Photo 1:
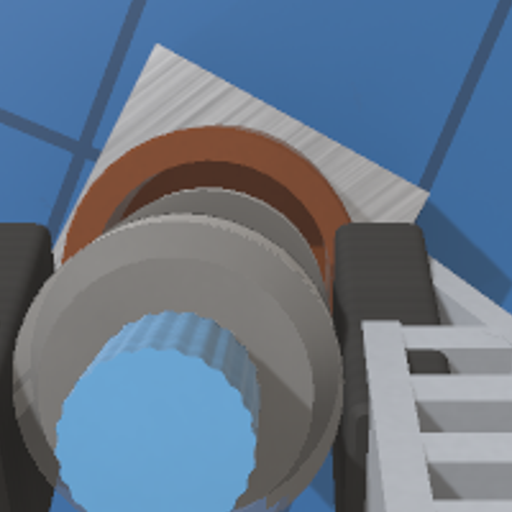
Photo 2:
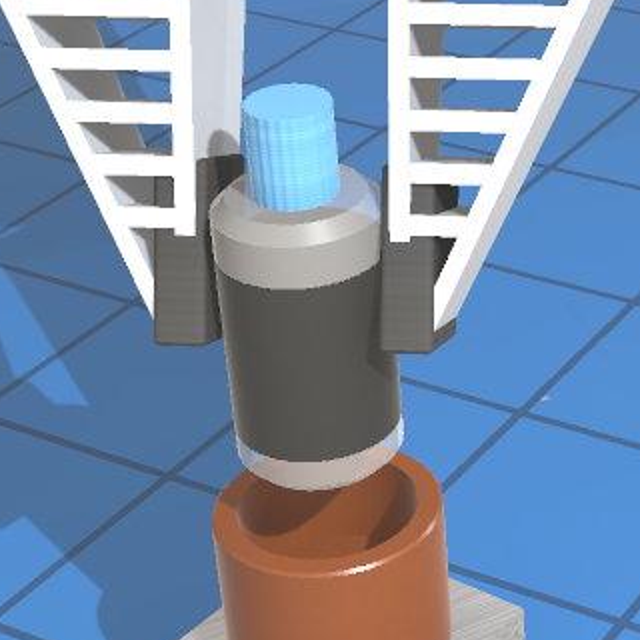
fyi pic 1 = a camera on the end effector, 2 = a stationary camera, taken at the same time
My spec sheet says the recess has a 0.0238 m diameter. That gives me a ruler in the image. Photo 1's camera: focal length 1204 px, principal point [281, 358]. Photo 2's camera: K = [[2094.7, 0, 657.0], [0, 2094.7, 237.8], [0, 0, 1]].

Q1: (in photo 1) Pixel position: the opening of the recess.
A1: [212, 280]

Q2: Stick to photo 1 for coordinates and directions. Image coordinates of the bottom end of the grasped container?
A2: [210, 301]

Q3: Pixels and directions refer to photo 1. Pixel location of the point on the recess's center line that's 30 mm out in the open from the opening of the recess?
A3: [189, 334]

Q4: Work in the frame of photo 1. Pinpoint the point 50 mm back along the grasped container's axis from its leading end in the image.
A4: [156, 445]

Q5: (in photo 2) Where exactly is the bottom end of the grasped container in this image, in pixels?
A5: [322, 451]

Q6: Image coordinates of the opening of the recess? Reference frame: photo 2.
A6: [327, 504]

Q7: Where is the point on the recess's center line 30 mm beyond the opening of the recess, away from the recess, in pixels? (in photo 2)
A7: [308, 308]

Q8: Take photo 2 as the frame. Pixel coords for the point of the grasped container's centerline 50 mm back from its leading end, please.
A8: [287, 103]

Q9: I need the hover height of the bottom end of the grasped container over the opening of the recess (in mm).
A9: 8 mm

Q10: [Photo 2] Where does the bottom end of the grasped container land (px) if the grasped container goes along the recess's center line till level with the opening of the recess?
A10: [327, 500]

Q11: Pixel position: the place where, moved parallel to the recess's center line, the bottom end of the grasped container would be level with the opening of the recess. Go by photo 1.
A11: [214, 289]

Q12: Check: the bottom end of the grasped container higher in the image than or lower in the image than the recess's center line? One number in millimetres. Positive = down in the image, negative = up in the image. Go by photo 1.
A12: 1

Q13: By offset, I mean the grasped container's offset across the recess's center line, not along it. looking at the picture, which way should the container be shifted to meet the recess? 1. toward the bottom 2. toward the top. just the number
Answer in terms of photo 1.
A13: 2

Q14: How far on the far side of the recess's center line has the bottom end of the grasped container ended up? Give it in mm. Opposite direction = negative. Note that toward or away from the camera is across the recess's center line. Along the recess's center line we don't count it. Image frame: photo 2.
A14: 1

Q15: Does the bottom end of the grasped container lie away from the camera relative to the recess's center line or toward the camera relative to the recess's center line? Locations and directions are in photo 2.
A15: Away
